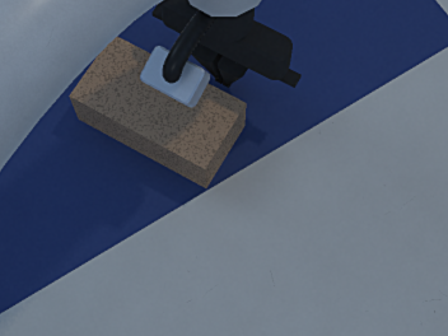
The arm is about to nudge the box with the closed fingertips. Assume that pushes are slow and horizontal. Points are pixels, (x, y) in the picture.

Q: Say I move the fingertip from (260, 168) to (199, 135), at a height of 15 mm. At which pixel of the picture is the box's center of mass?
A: (159, 111)

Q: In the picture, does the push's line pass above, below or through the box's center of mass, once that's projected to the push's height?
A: Through it

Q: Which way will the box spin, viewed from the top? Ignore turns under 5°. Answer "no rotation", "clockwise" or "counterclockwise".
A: no rotation
